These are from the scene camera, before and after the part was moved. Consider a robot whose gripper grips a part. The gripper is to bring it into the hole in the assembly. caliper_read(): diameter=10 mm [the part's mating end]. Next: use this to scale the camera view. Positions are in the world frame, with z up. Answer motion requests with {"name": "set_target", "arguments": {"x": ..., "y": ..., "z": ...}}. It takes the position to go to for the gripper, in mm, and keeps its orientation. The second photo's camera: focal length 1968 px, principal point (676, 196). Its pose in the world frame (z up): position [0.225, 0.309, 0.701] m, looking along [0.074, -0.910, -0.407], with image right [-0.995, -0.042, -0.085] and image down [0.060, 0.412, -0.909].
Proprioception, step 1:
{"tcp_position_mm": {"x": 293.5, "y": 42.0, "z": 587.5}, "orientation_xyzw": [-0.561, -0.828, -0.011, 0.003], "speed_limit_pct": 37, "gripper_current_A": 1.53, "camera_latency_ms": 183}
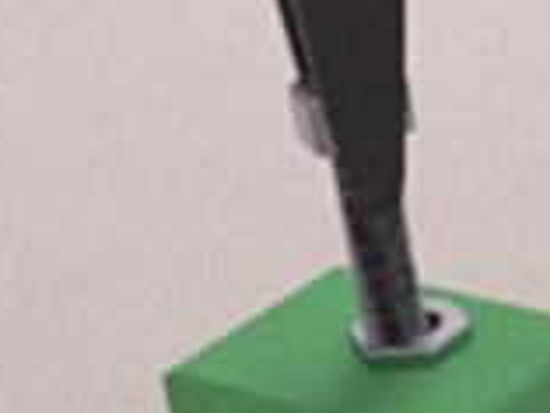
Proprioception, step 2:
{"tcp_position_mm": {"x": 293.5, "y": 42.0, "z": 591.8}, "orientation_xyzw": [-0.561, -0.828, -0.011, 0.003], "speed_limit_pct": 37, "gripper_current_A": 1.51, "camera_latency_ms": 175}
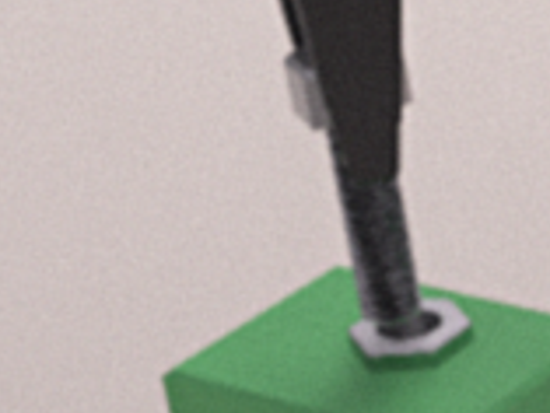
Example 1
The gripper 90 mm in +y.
{"name": "set_target", "arguments": {"x": 293.5, "y": 132.0, "z": 591.8}}
